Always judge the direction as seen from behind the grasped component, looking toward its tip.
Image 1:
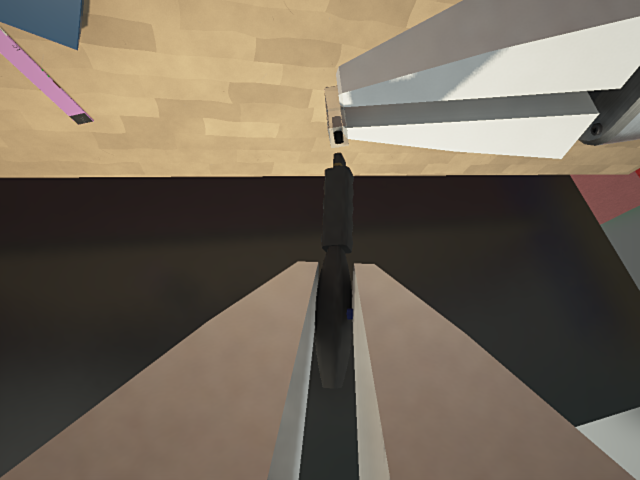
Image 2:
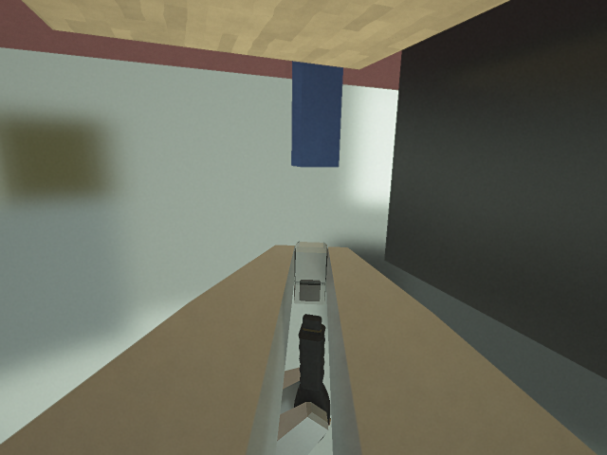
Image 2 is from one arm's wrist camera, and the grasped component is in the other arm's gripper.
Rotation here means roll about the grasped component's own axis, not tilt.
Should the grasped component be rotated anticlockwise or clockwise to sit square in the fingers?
clockwise
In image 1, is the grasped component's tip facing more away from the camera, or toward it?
away
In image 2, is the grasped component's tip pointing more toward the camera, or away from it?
toward
